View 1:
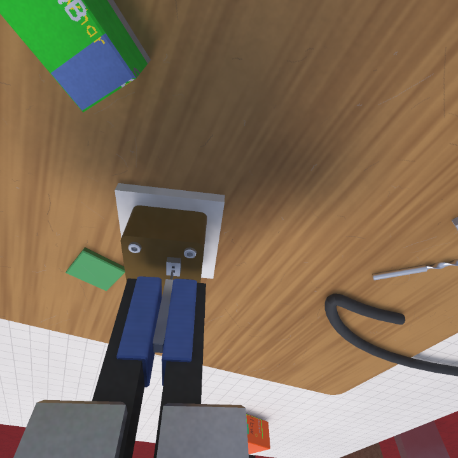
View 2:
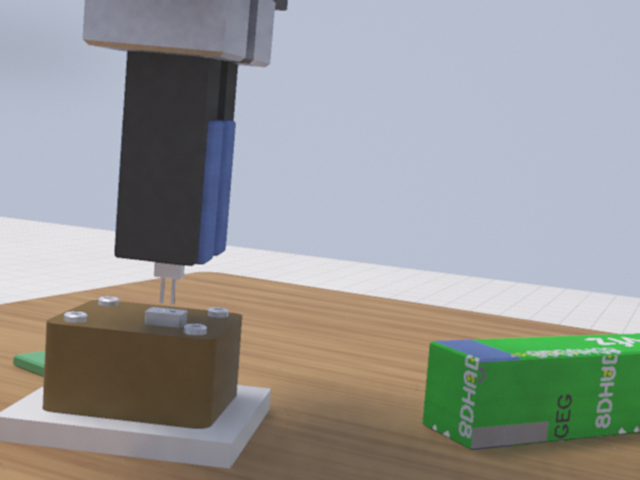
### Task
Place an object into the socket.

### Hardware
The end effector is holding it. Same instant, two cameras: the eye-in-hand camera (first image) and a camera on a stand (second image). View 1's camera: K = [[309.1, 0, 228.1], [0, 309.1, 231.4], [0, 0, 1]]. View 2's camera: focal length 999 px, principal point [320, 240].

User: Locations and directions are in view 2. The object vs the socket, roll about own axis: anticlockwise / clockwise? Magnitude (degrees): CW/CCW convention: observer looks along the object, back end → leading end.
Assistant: Unclear from this view: somewhere between 14 degrees clockwise and 16 degrees anticlockwise. A closer look or another angle would help.
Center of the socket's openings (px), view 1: [173, 269]
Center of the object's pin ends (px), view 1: [172, 272]
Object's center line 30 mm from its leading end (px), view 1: [159, 340]
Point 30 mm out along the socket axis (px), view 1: [160, 336]
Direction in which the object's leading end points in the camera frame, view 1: [0.01, -0.66, 0.75]
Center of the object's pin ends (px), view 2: [167, 303]
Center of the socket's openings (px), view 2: [166, 310]
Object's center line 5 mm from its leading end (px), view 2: [168, 281]
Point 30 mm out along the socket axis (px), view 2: [174, 177]
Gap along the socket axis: 1.7 mm
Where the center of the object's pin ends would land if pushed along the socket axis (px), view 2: [166, 310]
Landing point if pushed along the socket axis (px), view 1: [173, 269]
